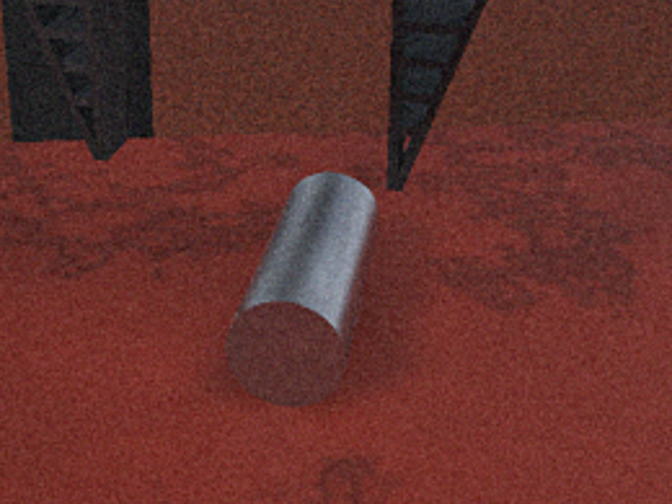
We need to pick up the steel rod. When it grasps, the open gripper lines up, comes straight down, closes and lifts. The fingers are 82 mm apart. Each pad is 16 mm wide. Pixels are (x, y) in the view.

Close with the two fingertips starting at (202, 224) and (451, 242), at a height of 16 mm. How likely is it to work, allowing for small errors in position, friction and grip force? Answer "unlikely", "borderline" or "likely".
borderline
